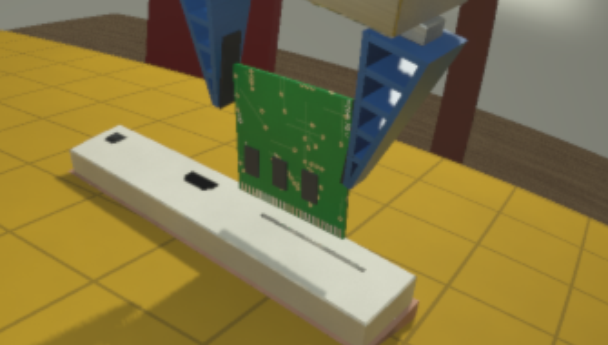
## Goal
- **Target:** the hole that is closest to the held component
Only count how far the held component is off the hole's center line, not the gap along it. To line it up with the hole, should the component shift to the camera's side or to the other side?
the camera's side
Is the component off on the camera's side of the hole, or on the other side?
the other side
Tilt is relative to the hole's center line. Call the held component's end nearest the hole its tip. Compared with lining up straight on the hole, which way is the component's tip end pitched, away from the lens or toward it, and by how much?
Toward the lens, 3°
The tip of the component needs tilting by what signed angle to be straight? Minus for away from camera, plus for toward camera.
-3°
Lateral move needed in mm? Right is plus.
8.5 mm
